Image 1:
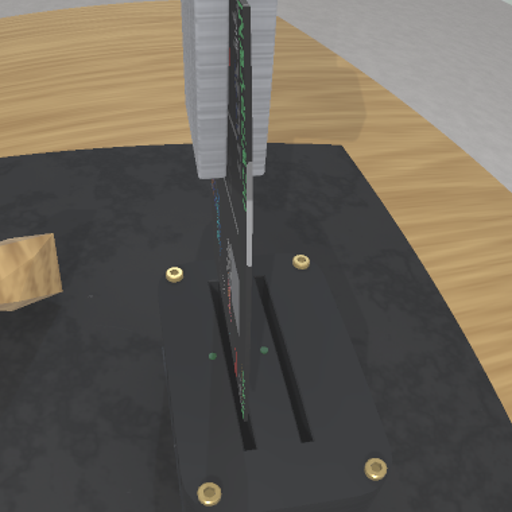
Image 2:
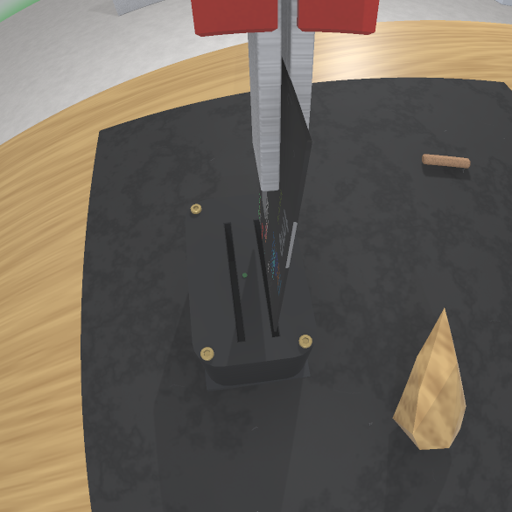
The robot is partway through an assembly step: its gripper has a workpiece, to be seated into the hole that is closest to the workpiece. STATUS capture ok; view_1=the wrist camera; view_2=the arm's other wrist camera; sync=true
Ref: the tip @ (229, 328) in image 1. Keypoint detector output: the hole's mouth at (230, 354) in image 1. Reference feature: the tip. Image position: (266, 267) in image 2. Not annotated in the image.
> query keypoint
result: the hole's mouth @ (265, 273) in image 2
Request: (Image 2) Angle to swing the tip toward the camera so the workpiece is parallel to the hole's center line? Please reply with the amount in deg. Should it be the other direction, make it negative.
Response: -1

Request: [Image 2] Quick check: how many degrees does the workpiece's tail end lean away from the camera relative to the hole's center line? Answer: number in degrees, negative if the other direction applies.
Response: 1

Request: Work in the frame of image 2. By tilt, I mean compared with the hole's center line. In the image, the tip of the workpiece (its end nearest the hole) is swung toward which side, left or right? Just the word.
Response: left

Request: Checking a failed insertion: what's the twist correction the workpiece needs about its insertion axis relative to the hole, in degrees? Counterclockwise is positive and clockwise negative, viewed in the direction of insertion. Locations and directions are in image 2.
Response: 2°

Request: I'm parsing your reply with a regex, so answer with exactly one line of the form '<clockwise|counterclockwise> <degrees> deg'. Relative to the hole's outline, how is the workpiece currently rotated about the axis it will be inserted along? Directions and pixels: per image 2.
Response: clockwise 2 deg

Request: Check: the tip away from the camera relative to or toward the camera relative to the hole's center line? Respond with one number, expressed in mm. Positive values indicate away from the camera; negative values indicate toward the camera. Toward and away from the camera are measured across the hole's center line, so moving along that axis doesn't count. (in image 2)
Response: -2

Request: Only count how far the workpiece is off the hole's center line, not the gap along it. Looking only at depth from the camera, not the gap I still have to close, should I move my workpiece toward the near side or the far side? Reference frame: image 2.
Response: Toward the far side.
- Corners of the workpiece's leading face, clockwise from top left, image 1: (214, 260), (218, 259), (247, 416), (242, 416)
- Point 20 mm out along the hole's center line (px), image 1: (231, 298)
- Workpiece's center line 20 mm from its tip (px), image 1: (227, 268)
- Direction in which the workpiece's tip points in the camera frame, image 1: [0.08, 0.59, 0.81]
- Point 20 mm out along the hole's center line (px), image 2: (266, 246)
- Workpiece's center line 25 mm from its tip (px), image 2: (270, 229)
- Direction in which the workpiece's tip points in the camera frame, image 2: [0.00, 0.38, 0.93]
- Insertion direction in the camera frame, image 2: [0.03, 0.36, 0.93]
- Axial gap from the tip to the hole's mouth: 8 mm
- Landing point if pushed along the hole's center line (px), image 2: (266, 276)
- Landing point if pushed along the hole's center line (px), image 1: (228, 349)

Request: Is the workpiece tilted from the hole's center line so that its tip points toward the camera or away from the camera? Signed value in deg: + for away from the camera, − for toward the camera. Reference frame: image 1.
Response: 1
